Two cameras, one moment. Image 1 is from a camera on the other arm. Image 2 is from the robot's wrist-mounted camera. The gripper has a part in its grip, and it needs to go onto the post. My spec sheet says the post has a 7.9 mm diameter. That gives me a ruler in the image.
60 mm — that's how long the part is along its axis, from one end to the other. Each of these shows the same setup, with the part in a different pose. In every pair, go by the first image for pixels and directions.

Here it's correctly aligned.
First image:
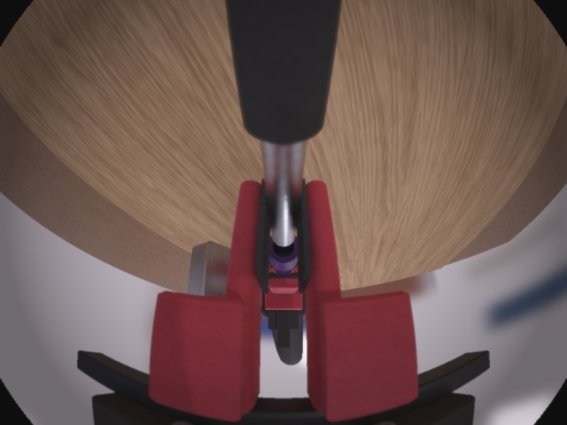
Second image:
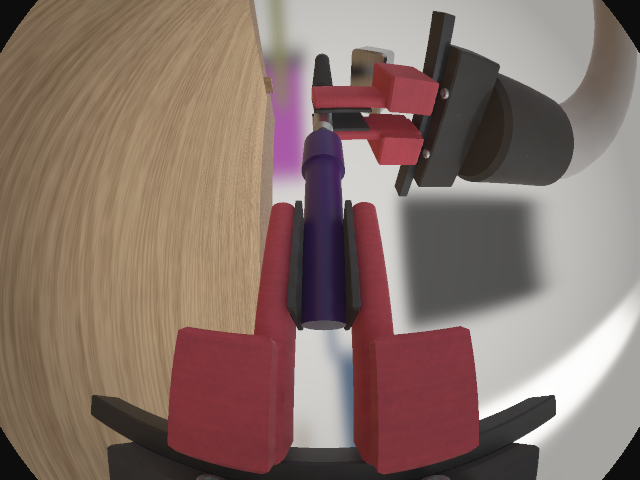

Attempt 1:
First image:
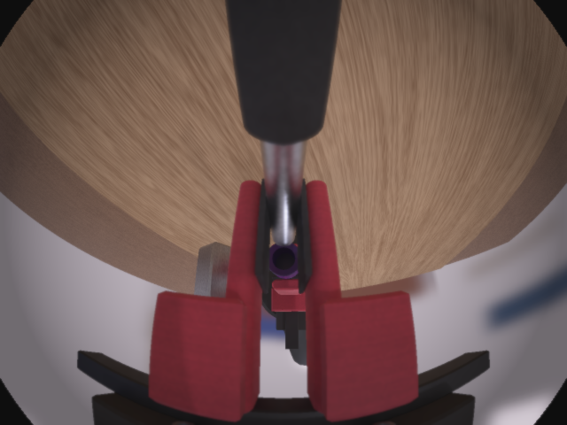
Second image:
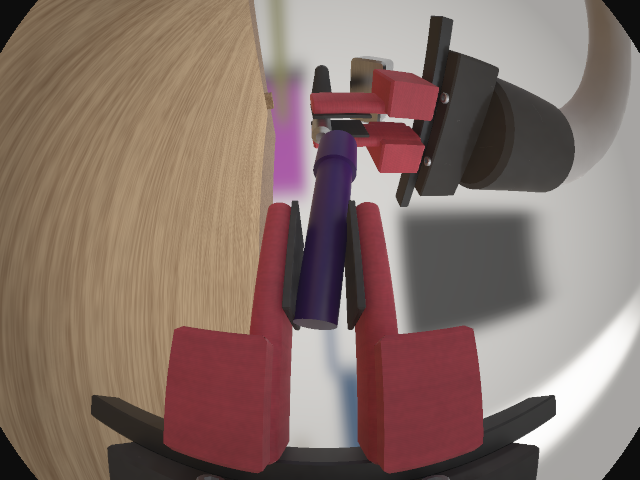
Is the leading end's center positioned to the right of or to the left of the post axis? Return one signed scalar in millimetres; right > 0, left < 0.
+0.1

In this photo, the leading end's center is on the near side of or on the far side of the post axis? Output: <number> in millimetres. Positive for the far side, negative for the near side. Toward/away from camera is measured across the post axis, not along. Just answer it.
-5.8

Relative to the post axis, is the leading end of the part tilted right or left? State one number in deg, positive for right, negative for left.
-4
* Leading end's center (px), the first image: [283, 258]
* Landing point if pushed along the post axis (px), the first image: [283, 253]

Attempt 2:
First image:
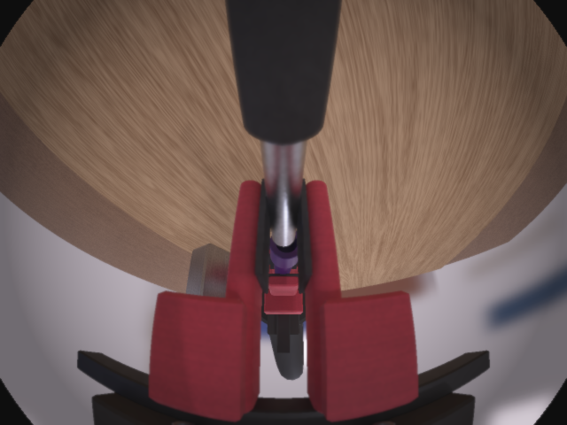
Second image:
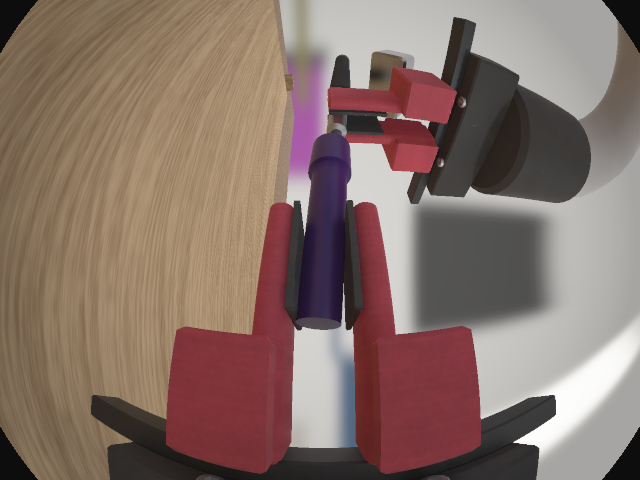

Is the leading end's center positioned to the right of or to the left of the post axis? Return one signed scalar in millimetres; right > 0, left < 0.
+1.2

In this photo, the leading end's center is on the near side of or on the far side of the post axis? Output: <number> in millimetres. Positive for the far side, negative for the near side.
+1.3

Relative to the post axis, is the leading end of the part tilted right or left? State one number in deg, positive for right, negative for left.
+2
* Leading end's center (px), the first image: [286, 242]
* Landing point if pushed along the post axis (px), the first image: [287, 233]

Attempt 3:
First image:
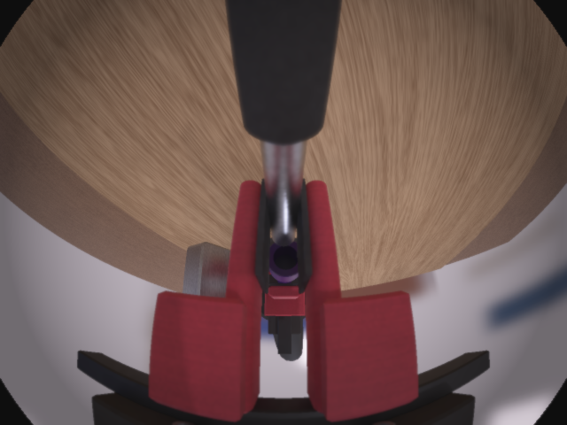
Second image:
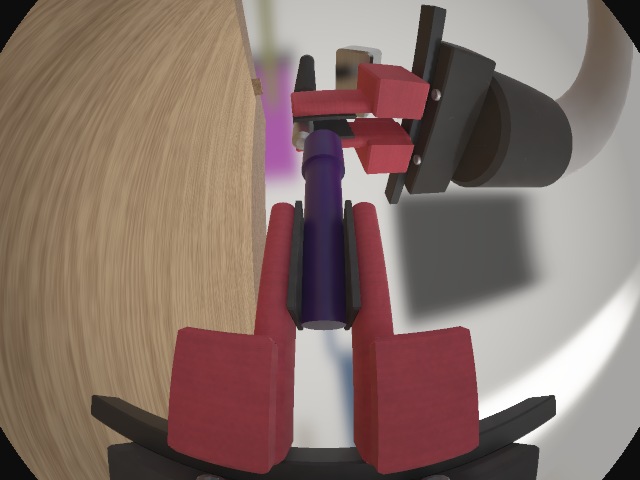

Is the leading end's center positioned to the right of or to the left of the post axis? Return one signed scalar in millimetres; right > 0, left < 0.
+0.9

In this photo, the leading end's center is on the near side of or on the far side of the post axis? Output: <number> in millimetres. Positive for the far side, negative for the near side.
-7.1

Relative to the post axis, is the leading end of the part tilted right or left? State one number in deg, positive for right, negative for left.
0
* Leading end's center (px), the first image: [285, 257]
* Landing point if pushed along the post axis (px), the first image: [285, 257]
